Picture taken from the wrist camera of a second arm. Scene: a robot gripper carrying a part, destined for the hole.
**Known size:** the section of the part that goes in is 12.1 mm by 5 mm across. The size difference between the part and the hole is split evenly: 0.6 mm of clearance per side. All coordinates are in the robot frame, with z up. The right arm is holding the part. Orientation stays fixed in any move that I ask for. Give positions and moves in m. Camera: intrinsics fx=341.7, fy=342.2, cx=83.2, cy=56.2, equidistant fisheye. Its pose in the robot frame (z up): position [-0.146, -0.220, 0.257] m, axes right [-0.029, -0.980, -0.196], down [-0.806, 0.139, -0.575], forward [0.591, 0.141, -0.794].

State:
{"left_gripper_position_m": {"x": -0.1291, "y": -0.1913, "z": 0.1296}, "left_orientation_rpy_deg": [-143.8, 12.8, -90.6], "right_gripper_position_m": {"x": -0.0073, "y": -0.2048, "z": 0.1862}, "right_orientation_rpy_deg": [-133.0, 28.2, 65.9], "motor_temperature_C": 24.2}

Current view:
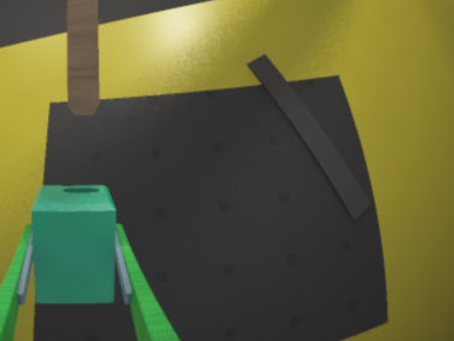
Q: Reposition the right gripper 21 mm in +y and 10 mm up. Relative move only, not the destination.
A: {"x": 0.0000, "y": 0.0210, "z": 0.0100}

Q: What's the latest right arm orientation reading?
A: [-133.0, 28.2, 65.9]
